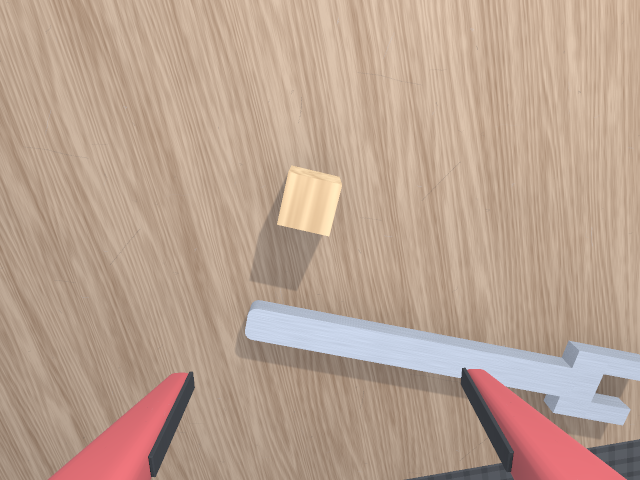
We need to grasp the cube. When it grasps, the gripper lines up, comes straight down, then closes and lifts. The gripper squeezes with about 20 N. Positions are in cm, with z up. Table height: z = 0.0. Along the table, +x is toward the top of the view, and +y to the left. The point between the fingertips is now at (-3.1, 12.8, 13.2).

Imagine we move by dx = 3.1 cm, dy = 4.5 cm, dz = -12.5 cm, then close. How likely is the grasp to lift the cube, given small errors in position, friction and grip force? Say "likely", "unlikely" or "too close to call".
unlikely

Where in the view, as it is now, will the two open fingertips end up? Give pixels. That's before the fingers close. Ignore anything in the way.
(169, 196) and (314, 194)

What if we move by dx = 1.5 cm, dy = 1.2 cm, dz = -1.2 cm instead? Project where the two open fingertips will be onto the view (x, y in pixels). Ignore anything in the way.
(162, 316) and (416, 313)

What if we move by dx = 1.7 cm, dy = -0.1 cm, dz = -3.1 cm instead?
(217, 286) and (441, 283)
